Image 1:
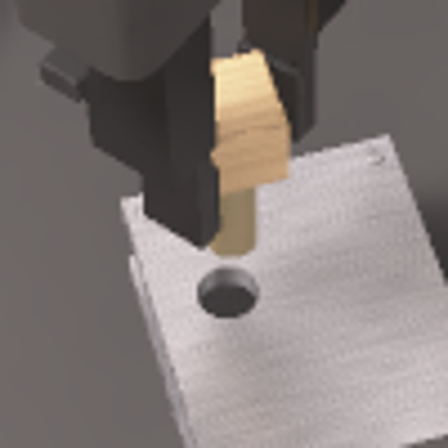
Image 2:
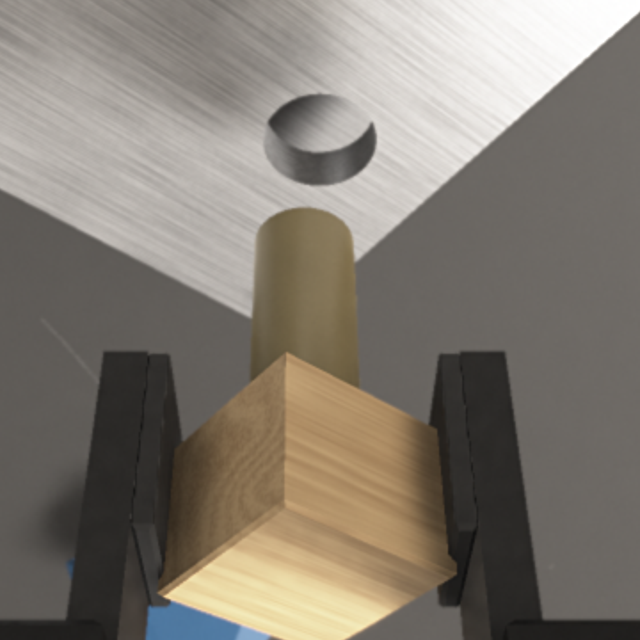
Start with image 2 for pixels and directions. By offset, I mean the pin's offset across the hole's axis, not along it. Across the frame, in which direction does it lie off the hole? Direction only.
left
